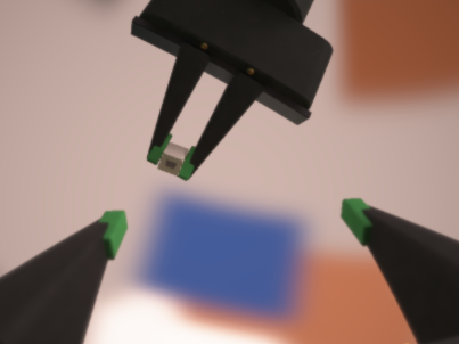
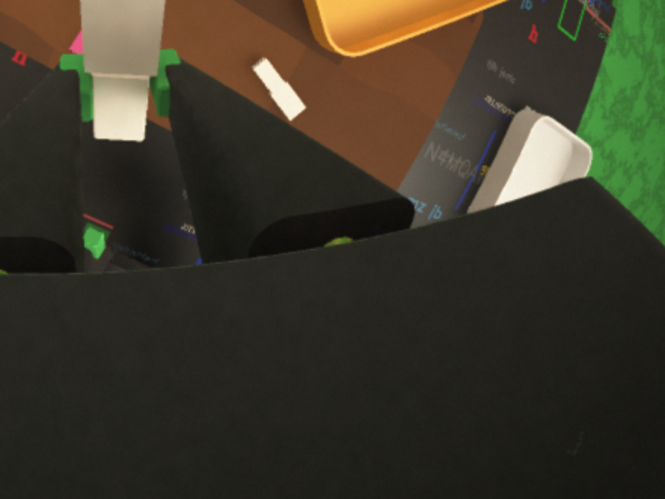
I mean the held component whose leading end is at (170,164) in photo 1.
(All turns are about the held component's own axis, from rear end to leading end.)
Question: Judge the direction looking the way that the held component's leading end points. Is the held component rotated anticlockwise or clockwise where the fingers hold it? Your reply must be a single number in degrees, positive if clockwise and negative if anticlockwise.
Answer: 7

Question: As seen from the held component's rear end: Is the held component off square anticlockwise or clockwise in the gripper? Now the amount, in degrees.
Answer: Clockwise, 7°

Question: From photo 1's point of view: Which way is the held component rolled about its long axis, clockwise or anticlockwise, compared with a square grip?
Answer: Anticlockwise

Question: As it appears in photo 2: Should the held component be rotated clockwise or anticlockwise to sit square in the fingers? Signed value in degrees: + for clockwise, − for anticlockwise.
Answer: -7
